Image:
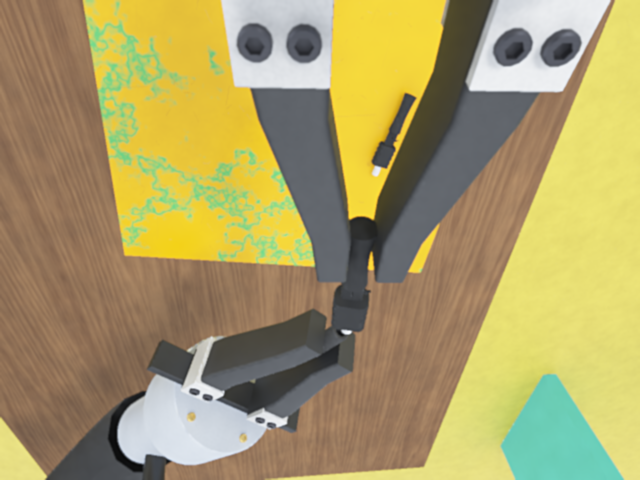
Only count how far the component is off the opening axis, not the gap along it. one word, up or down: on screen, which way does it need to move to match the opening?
up
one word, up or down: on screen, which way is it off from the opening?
down
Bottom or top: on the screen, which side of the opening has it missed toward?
bottom
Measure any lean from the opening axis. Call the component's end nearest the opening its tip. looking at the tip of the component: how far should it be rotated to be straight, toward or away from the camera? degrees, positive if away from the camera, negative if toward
-27°
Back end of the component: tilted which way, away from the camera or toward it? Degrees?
Toward the camera, 27°
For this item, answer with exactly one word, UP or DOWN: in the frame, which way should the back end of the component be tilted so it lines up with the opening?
DOWN
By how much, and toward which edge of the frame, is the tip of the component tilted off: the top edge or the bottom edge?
20° toward the bottom edge
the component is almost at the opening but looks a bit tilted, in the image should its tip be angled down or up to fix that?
its tip should be angled up.
